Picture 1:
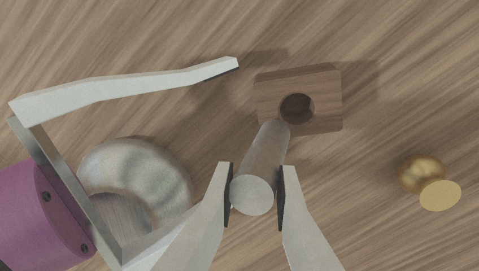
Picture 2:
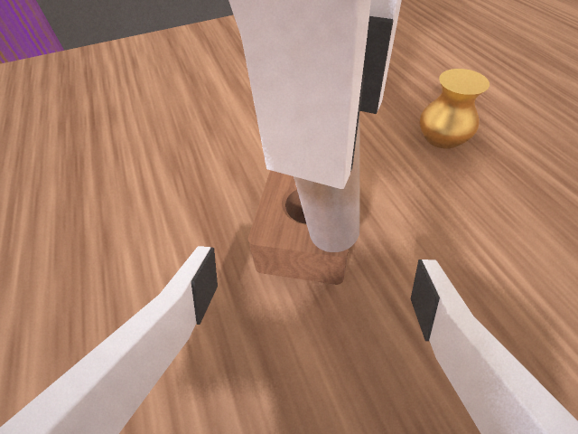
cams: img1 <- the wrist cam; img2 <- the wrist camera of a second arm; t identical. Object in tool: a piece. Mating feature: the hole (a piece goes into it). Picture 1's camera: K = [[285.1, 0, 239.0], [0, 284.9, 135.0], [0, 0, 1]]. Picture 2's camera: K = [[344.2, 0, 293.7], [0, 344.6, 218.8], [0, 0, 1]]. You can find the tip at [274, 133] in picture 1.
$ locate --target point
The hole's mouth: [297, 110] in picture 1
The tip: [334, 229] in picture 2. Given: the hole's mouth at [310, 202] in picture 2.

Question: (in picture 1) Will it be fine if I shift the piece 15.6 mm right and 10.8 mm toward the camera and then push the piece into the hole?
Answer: Not yet. Tilt the piece's back end 9° right and 6° away from the camera, pivoting on its tip. Then make that move, and slide it straight in.

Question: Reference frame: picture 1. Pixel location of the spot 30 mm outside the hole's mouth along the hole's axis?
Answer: [303, 131]

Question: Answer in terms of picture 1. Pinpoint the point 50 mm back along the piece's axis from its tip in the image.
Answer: [259, 172]

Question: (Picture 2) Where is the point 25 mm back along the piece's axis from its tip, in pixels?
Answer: [329, 191]

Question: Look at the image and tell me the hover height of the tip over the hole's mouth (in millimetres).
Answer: 4.2 mm

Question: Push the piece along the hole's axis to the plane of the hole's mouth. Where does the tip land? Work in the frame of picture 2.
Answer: [333, 235]

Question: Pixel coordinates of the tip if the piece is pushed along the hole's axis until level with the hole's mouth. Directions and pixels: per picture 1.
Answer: [274, 131]
